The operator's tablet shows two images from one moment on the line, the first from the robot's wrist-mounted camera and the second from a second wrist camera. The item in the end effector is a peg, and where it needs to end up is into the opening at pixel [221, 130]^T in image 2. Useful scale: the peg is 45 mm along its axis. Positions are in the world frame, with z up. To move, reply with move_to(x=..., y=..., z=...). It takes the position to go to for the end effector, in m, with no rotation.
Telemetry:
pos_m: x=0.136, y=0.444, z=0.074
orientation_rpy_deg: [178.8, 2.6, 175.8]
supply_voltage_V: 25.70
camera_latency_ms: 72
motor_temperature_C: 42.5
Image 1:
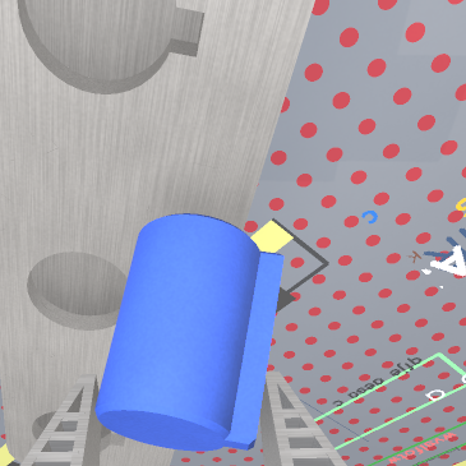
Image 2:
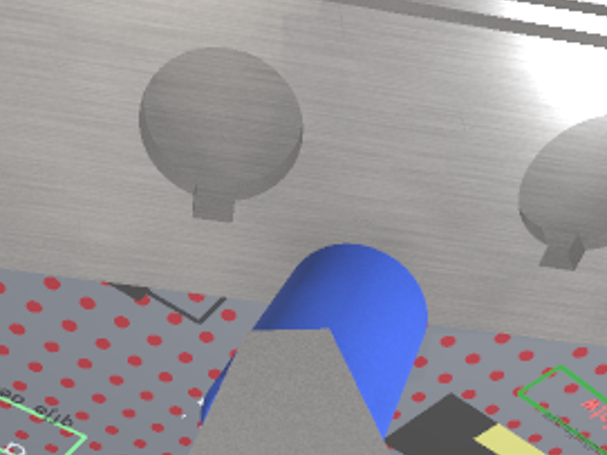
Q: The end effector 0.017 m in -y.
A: move_to(x=0.136, y=0.427, z=0.074)
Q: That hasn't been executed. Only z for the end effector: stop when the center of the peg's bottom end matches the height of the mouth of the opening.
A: move_to(x=0.136, y=0.444, z=0.063)
